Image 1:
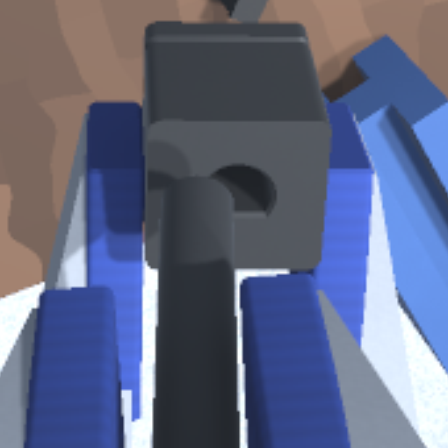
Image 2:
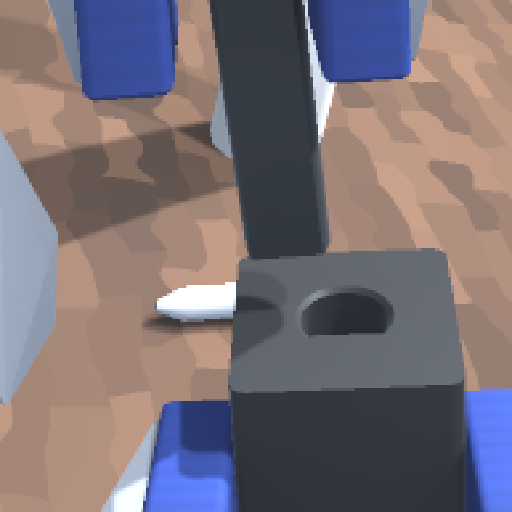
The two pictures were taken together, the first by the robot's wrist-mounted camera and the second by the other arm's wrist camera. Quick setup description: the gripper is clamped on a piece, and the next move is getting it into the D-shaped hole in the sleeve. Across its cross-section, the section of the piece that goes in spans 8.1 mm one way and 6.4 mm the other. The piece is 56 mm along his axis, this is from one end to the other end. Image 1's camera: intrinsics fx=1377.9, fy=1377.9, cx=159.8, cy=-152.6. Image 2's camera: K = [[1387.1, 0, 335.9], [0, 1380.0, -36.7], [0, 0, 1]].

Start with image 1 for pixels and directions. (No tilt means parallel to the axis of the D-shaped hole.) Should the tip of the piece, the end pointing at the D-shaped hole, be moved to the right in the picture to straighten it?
No

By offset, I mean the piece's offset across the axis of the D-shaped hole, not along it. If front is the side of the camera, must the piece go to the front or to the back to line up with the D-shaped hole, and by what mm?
To the back, 4.3 mm.

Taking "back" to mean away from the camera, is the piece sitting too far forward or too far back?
too far forward

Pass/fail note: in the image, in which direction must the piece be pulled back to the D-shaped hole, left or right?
Right

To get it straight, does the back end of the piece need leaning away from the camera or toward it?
Toward the camera

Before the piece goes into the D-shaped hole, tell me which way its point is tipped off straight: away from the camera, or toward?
Toward
